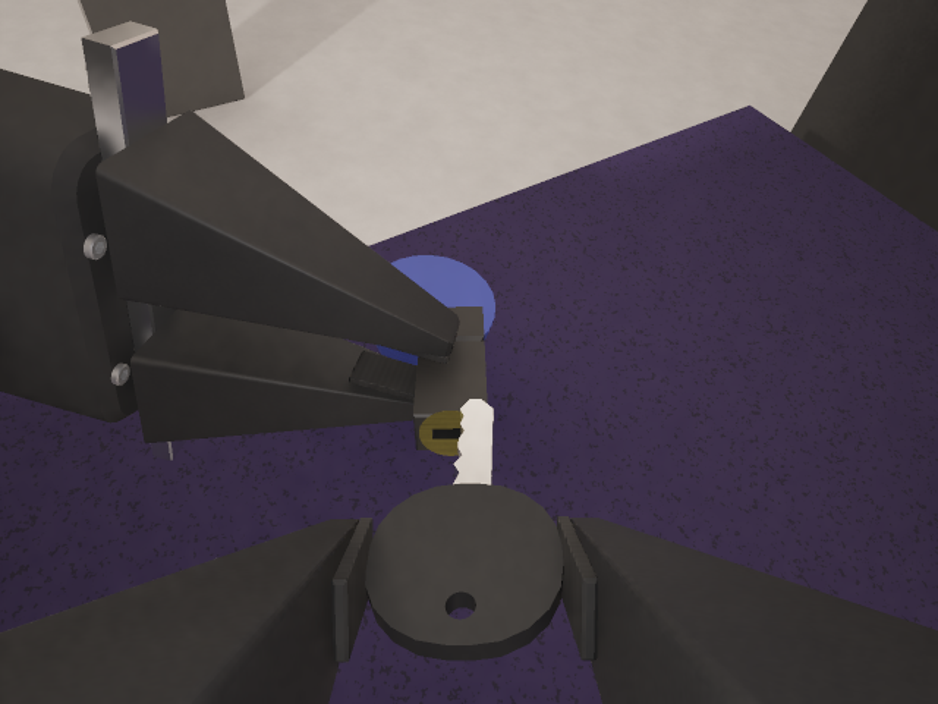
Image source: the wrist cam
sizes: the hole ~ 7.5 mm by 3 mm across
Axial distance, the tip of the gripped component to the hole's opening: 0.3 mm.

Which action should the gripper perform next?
Tilt the gripped component's tail end 3 degrees right and 6 degrees away from the camera, pivoting on its tip. Roll it 3 degrees clockwise, as seen from its tail end. Shift the gripped component 5 mm left and 8 mm away from the camera. Then guide it straight in.

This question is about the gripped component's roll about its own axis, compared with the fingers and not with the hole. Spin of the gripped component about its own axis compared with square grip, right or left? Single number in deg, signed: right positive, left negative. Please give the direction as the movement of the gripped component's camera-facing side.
-4
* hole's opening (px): [451, 433]
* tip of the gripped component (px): [475, 403]
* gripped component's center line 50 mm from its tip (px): [458, 652]
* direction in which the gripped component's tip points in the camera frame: [0.05, -0.54, 0.84]
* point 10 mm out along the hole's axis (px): [450, 472]
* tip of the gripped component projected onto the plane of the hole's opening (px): [475, 402]
